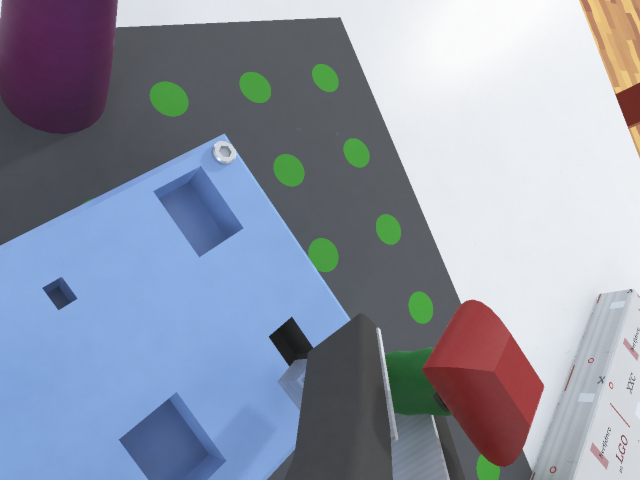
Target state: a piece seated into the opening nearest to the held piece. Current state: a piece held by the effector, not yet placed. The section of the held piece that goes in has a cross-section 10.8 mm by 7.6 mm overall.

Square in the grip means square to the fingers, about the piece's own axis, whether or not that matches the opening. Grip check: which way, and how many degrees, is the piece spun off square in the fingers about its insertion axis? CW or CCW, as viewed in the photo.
CW 12.0°

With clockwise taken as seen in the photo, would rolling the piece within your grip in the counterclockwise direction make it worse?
No

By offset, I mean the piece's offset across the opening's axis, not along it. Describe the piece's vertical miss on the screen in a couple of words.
Too far down

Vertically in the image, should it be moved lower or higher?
Higher

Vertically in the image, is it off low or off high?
Low

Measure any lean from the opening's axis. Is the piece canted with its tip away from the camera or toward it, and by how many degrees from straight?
Tip toward the camera, 8.2°

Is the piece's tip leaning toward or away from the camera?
It's leaning toward the camera.

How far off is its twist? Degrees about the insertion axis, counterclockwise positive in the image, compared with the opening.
+4.8

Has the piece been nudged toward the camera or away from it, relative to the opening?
Toward it
